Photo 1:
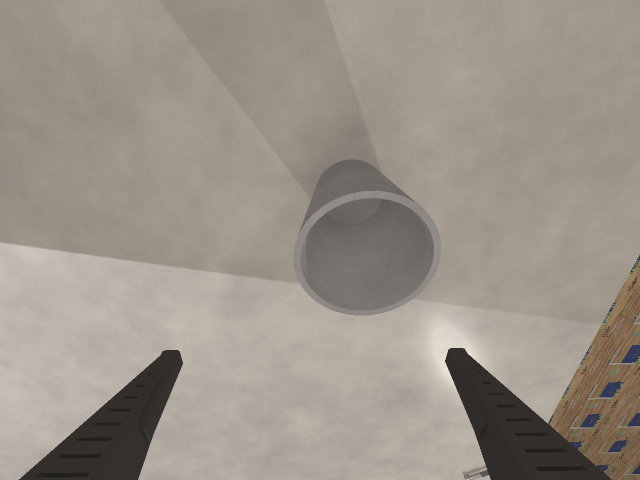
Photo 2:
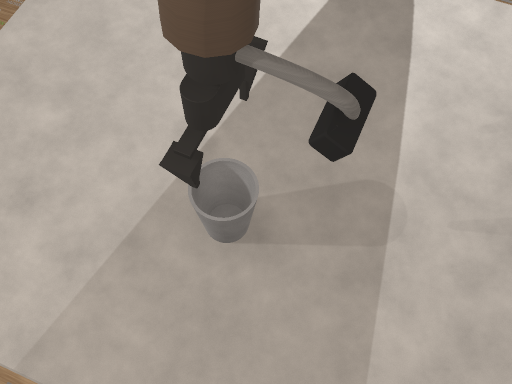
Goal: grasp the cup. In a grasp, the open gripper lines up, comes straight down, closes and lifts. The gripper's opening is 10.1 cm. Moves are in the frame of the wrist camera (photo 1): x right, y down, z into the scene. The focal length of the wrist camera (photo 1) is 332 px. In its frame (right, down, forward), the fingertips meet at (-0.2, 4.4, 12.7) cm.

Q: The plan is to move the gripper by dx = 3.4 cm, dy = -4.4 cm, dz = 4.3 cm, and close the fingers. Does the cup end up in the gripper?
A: Yes.
